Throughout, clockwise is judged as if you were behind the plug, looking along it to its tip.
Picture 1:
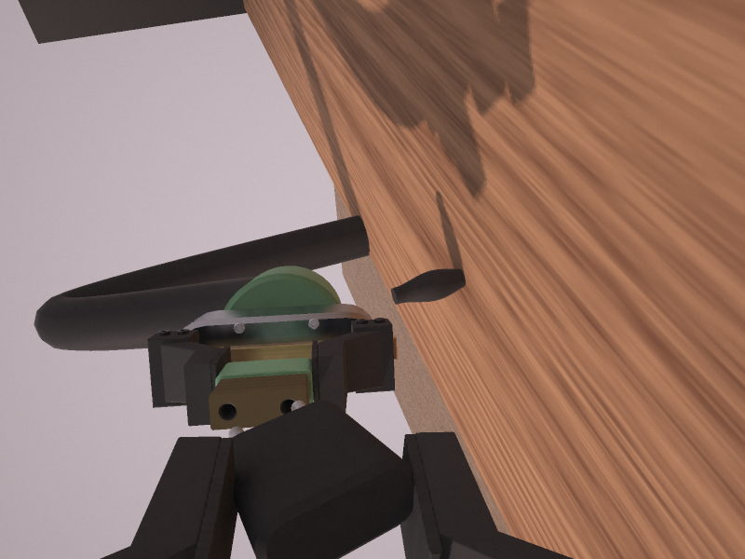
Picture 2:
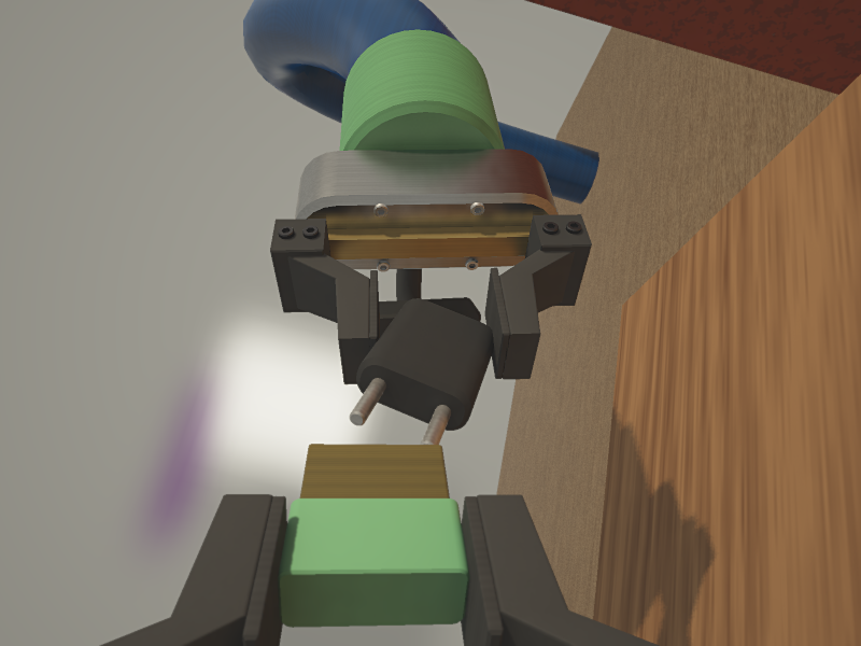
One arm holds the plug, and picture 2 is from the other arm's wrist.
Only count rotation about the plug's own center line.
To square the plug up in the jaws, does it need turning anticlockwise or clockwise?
Clockwise
